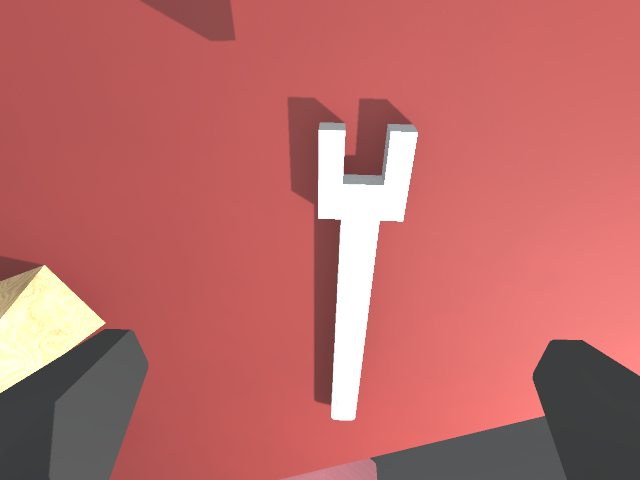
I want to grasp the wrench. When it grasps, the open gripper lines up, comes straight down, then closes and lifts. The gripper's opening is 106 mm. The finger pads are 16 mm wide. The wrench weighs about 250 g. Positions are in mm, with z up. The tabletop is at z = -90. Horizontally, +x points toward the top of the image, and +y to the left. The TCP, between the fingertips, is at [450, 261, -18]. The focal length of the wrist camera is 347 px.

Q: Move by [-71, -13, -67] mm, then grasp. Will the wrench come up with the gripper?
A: Yes
